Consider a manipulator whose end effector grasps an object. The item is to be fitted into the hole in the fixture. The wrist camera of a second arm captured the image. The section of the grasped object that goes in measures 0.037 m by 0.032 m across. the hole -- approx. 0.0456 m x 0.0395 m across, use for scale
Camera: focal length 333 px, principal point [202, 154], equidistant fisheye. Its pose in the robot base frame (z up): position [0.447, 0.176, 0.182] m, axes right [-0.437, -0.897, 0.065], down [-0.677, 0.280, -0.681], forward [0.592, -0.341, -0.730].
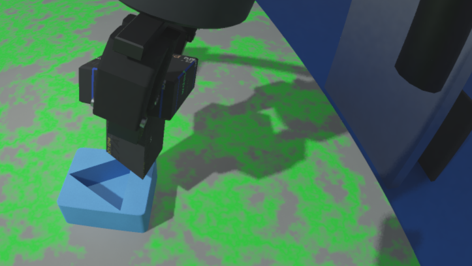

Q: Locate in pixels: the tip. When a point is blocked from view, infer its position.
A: [137, 160]

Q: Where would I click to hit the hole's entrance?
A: [107, 178]

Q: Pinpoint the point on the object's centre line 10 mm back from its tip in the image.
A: [137, 147]

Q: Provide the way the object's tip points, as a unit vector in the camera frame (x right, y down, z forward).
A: [-0.14, 0.84, 0.52]

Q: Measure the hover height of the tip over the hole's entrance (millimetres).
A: 6.9 mm

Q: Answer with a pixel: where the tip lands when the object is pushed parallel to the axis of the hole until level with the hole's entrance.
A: [138, 168]

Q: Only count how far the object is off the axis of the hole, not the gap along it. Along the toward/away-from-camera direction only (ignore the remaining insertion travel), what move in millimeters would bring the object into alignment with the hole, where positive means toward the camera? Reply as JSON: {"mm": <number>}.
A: {"mm": 3.6}

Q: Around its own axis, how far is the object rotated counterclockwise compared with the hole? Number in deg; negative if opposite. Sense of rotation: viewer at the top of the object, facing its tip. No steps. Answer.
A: -10

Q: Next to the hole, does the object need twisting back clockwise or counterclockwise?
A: counterclockwise

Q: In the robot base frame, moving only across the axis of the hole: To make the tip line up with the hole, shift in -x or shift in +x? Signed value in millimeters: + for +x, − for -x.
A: -0.4

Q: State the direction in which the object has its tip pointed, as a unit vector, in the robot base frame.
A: [-0.20, 0.19, -0.96]

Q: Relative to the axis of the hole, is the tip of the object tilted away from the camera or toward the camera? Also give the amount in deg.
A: toward, 13 degrees

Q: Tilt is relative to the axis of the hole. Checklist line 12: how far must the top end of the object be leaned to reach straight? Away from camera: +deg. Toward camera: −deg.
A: -13°

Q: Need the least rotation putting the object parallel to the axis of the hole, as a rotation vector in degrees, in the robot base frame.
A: [-11, -12, 0]

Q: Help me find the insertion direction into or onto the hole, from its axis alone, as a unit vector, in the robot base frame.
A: [0.00, 0.00, -1.00]
